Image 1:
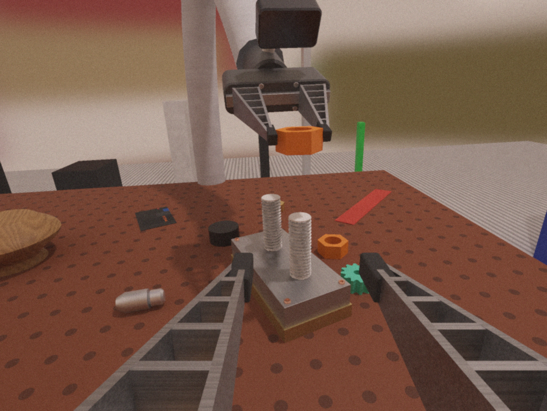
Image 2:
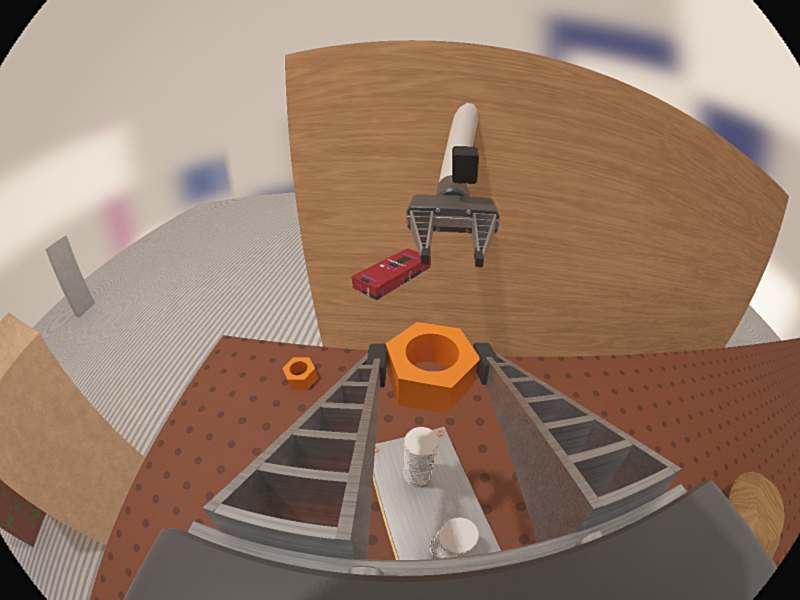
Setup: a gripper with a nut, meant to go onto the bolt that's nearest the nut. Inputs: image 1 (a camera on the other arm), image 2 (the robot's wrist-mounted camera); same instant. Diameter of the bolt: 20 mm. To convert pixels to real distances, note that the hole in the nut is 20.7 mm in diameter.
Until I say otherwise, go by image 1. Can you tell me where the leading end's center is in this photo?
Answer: [298, 151]
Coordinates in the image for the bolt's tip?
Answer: [299, 216]
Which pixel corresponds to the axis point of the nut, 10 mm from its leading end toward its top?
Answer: [298, 138]
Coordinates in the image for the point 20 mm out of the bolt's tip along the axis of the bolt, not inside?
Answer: [299, 194]
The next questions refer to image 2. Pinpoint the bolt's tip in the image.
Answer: [421, 440]
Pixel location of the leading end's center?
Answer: [429, 379]
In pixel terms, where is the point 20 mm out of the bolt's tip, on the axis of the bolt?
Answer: [424, 423]
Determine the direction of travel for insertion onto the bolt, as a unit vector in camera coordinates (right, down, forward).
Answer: [0.00, 0.82, 0.57]
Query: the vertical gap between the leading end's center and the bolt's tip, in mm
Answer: 55.7
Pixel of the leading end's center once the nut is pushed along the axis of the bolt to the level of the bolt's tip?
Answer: [421, 440]
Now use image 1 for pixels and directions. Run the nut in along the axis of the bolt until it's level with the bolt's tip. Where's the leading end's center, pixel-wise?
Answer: [299, 216]
